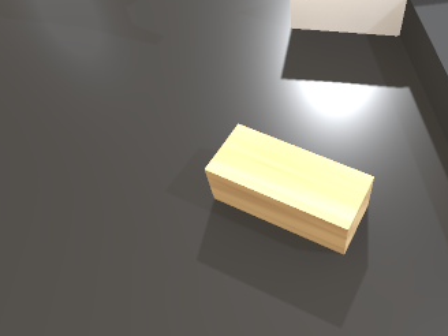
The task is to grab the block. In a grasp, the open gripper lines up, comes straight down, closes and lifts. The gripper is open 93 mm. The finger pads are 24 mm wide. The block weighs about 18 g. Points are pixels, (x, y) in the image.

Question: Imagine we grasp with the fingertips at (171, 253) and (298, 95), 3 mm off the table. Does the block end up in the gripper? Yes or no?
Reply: Yes
